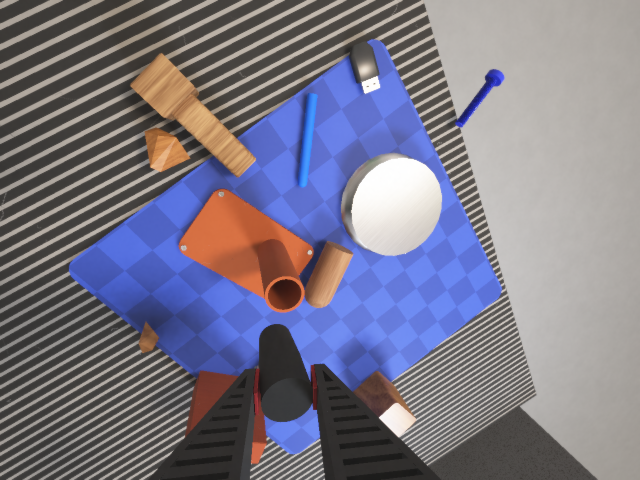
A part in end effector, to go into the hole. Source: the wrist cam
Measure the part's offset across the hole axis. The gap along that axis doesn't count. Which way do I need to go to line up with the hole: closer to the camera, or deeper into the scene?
Closer to the camera.
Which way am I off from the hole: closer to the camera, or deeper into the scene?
Deeper into the scene.
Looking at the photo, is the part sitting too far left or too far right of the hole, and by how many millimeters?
Too far left, 11.4 mm
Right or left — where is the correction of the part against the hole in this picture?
Right
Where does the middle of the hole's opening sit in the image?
(284, 294)
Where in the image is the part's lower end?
(275, 337)
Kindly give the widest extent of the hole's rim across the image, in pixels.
34 px
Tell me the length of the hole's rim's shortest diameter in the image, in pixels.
30 px
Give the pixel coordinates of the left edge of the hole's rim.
(268, 299)
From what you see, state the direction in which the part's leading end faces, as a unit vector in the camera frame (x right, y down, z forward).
[-0.26, -0.28, 0.92]
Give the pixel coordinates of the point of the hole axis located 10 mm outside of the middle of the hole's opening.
(287, 302)
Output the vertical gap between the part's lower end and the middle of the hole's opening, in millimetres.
32.0 mm
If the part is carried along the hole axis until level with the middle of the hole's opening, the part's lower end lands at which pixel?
(269, 308)
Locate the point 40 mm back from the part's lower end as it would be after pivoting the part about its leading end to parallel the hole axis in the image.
(285, 393)
